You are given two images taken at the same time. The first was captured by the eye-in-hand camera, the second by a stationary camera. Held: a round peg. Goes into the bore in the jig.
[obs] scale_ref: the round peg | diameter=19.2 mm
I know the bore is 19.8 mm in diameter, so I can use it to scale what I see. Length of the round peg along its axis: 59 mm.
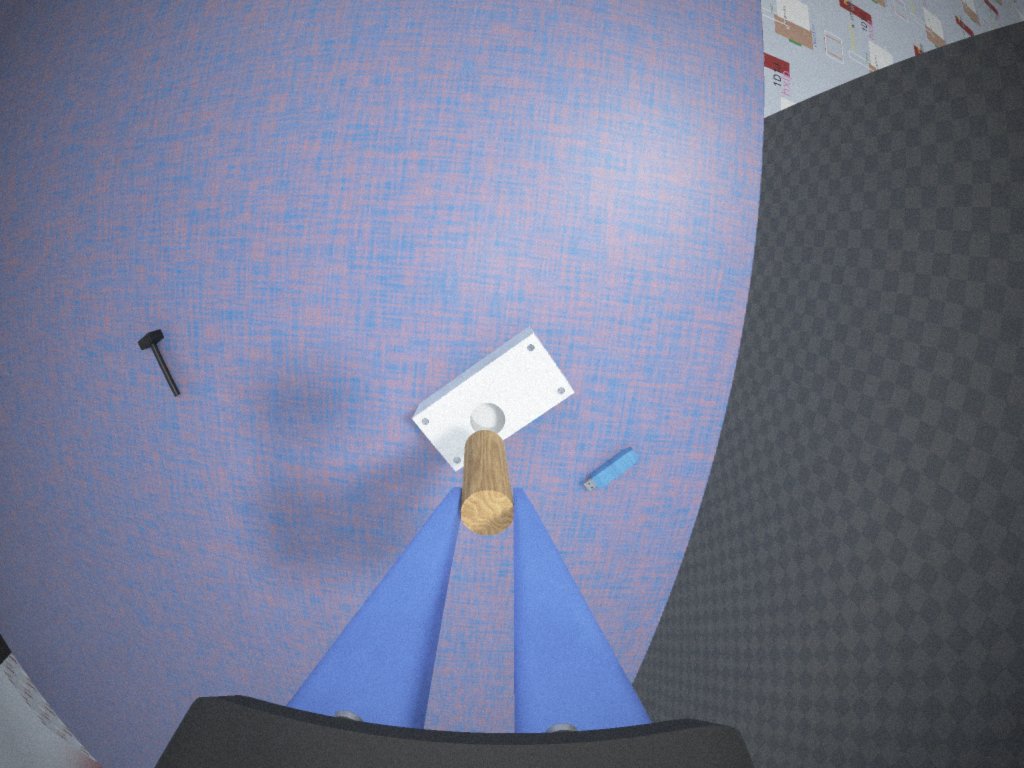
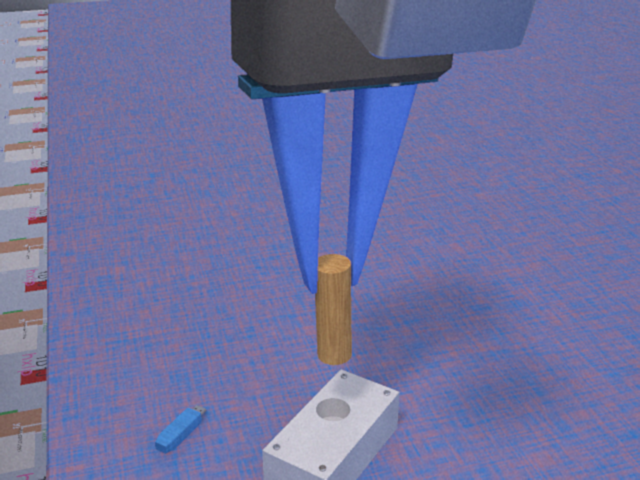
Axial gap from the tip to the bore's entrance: 38.7 mm
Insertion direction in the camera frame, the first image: [-0.04, -0.26, 0.97]
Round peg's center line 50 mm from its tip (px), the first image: (487, 501)
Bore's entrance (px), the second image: (333, 409)
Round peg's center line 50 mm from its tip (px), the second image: (332, 277)

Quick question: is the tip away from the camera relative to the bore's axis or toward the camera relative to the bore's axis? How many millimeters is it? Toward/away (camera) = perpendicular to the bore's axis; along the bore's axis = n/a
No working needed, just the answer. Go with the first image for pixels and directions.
Away, 0.6 mm
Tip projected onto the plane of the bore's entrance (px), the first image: (486, 420)
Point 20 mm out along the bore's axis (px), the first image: (487, 433)
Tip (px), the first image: (484, 448)
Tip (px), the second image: (334, 354)
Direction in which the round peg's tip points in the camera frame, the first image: [-0.07, -0.26, 0.96]

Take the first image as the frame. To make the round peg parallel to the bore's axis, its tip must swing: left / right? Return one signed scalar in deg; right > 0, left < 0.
2

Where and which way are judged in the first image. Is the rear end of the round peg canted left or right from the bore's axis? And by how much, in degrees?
Right, 2 degrees
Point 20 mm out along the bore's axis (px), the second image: (333, 381)
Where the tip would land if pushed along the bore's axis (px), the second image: (334, 408)
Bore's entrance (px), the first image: (487, 419)
